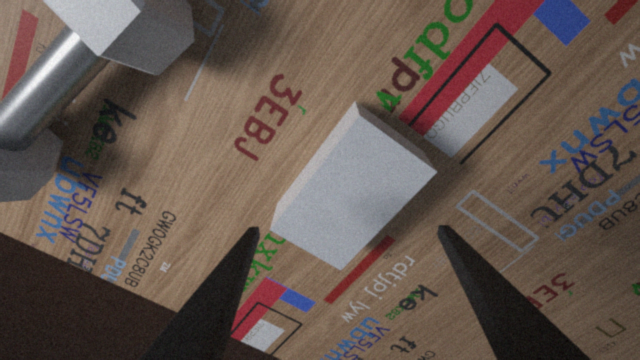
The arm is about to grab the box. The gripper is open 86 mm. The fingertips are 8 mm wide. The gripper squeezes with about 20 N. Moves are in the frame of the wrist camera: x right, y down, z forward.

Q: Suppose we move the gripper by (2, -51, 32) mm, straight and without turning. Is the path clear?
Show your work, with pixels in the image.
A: Path of the gripper's tip: (347, 230) to (346, 134)
Height above the table: 84 mm to 33 mm
Nothing is in the way.
Answer: Yes

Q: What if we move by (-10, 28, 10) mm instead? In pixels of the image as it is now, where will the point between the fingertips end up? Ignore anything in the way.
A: (326, 281)

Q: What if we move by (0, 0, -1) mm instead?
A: (347, 231)

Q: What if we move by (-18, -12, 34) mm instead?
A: (312, 201)

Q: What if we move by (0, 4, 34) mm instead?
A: (342, 228)

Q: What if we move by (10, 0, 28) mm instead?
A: (361, 223)

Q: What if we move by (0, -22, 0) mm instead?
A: (347, 185)

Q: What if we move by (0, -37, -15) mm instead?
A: (350, 152)
